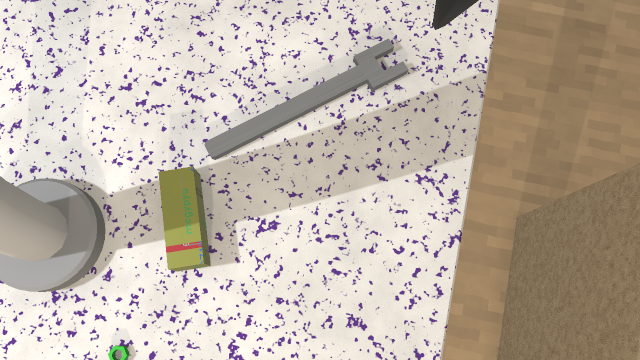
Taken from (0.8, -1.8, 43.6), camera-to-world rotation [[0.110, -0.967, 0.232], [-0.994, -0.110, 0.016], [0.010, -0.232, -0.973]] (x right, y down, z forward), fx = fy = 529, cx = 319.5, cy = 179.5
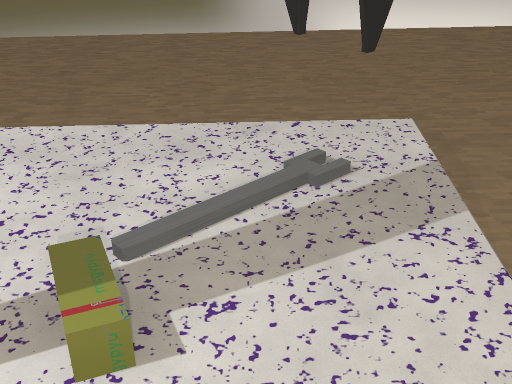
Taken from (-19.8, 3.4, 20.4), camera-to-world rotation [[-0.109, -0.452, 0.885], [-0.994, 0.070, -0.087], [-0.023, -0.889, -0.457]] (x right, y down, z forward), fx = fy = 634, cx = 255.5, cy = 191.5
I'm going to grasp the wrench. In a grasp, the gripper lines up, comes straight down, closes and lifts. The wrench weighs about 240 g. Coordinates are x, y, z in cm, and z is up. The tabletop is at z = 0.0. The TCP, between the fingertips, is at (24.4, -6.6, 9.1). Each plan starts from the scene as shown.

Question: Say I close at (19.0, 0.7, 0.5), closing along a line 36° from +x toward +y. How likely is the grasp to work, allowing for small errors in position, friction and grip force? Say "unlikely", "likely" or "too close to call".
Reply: likely

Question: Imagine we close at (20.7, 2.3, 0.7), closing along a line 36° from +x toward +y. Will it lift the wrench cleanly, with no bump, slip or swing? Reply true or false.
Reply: false

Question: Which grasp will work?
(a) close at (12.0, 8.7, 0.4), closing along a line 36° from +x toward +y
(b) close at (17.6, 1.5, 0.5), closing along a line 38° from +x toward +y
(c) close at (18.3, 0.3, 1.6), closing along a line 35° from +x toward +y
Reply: (b)

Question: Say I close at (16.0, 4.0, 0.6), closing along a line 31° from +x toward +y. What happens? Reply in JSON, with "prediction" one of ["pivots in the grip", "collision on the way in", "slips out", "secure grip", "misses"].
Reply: {"prediction": "secure grip"}

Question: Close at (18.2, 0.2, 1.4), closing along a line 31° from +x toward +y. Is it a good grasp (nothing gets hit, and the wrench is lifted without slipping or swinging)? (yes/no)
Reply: no

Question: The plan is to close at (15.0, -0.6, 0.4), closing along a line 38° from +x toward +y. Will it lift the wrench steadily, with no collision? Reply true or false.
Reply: false

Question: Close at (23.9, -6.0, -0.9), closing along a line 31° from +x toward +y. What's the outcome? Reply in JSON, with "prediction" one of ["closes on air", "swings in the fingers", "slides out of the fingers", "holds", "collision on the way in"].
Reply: {"prediction": "collision on the way in"}

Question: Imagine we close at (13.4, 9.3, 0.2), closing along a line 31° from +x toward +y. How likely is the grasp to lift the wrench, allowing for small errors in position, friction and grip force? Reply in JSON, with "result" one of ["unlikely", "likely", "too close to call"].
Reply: {"result": "too close to call"}
